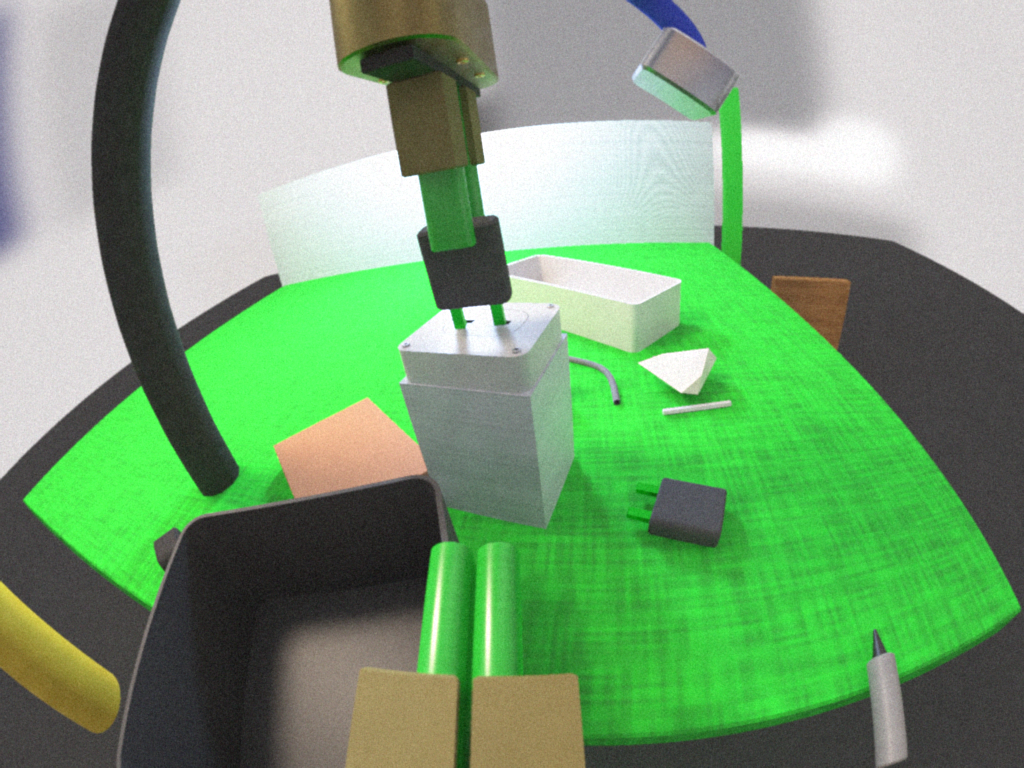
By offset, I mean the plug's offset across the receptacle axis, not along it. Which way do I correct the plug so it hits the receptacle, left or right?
right
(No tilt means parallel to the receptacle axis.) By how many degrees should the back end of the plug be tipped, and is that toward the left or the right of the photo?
3°, toward the right.
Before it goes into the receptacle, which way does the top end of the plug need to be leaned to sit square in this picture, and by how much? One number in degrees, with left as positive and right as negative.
-3°
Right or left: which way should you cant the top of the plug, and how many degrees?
Right, 3 degrees
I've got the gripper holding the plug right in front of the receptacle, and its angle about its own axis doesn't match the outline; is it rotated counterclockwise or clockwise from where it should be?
It's rotated 14° counterclockwise from where it should be.
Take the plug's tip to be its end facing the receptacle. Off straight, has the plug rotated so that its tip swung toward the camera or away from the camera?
Away from the camera
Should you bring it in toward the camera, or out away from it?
Out away from it
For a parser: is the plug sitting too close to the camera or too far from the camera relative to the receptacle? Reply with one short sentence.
It is too close to the camera.
